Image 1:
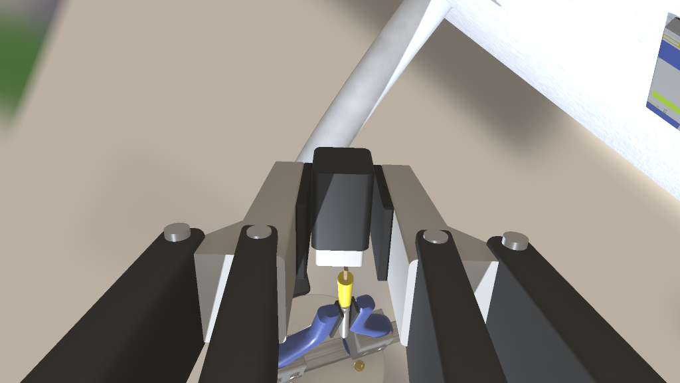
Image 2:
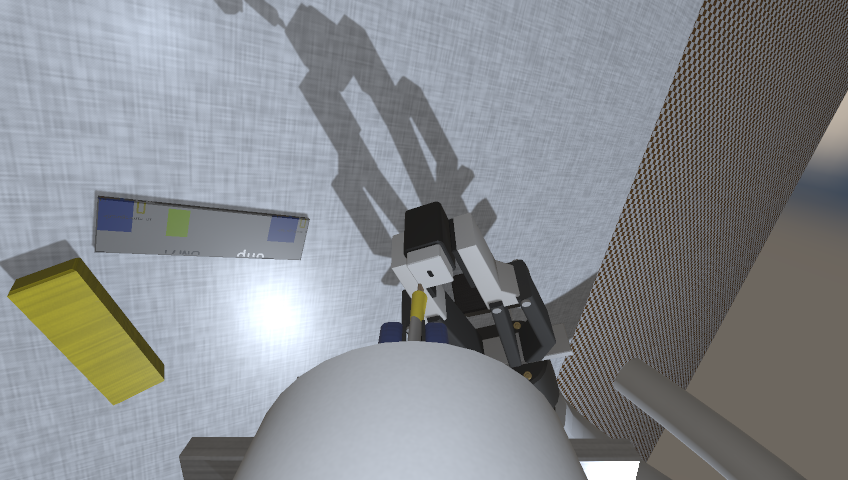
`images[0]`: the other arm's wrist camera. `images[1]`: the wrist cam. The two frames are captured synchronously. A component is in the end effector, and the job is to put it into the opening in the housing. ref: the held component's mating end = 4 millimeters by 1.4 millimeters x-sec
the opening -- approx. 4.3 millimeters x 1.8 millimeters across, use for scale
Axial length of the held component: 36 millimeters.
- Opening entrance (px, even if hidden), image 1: (339, 251)
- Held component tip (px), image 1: (345, 266)
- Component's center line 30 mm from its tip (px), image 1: (344, 320)
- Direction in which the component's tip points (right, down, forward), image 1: [0.01, -0.80, -0.59]
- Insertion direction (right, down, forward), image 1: [0.04, -0.90, -0.44]
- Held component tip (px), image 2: (421, 286)
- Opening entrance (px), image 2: (430, 273)
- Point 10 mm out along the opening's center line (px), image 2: (430, 293)
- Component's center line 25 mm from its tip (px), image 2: (414, 336)
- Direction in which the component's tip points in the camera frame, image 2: [0.09, -0.57, 0.82]
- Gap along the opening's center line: 9 mm
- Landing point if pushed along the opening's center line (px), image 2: (420, 270)
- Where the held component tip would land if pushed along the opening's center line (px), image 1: (347, 245)

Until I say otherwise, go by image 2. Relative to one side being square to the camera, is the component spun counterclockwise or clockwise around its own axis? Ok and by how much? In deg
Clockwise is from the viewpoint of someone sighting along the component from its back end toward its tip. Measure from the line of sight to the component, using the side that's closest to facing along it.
Hard to tell from this view: probably between 2° counterclockwise and 40° counterclockwise. A closer look or another angle would help.

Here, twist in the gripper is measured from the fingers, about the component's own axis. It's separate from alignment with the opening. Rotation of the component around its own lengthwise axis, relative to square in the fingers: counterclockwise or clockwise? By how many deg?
Unclear from this view: somewhere between 9° counterclockwise and 39° counterclockwise. I'd look again from closer, or from another side.

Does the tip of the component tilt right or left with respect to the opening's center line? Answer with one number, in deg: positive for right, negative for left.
5

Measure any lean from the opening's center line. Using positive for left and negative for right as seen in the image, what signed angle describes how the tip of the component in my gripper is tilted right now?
-5°

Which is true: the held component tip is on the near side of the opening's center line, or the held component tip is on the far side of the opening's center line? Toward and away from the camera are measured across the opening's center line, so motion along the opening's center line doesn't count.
Near side

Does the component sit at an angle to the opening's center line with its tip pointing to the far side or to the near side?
Far side

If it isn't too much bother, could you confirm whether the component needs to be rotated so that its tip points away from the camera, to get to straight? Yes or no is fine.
No

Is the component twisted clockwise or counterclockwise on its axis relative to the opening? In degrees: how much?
Can't tell exactly from this view: probably between 11° clockwise and 19° counterclockwise. I'd look again from closer, or from another side.
